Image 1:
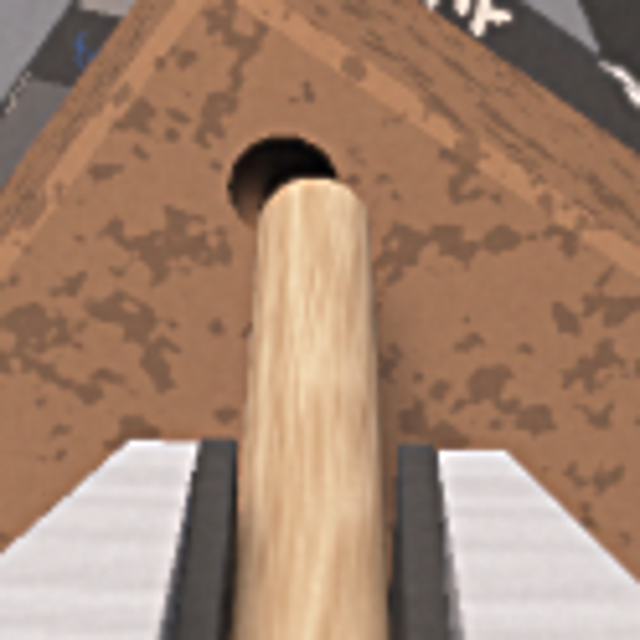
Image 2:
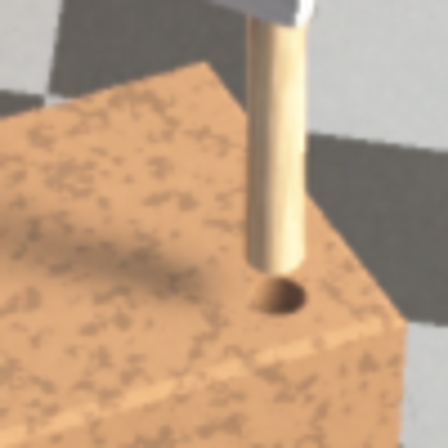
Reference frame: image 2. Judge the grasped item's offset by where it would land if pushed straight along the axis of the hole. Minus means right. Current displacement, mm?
0.8 mm

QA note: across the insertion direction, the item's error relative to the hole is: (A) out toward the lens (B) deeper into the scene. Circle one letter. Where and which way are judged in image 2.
A
